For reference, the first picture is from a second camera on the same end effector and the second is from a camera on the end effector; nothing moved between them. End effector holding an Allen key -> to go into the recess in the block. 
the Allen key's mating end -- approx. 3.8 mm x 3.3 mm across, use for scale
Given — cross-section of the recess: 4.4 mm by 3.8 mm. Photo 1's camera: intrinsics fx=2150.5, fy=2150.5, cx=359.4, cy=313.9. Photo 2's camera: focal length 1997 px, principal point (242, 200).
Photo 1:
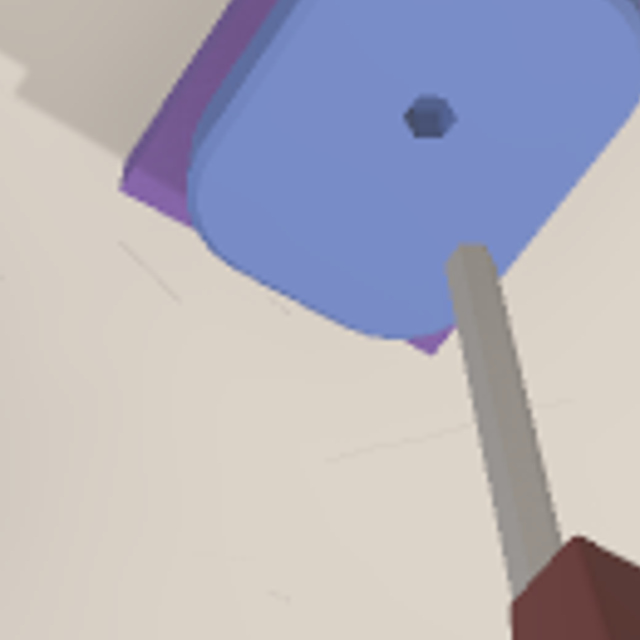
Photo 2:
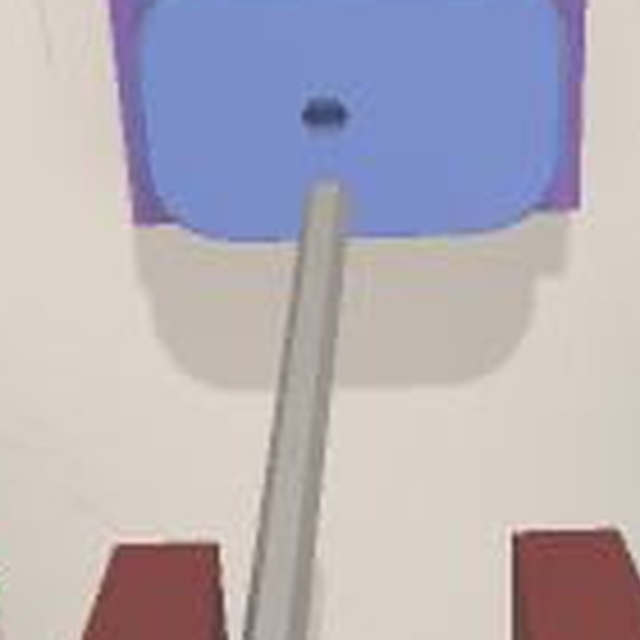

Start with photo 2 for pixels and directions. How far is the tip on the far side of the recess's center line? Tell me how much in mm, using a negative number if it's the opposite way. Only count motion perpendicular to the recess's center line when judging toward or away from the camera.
-3.3
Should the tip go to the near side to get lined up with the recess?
No
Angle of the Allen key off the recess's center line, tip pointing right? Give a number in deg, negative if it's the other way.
+4
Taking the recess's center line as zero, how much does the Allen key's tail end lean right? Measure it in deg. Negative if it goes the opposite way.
-4
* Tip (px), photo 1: (469, 262)
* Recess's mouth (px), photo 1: (430, 117)
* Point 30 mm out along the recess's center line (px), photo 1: (439, 326)
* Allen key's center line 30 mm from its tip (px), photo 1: (524, 510)
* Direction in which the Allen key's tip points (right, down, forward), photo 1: [-0.07, -0.54, 0.84]
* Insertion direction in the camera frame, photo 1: [0.01, -0.56, 0.83]
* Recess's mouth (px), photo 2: (324, 116)
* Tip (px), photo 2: (327, 198)
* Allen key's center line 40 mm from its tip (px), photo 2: (289, 515)
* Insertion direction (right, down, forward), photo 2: [0.03, -0.55, 0.83]
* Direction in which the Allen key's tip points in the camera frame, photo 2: [0.10, -0.51, 0.86]
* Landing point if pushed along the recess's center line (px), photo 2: (327, 84)
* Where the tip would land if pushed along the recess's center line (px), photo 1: (461, 140)
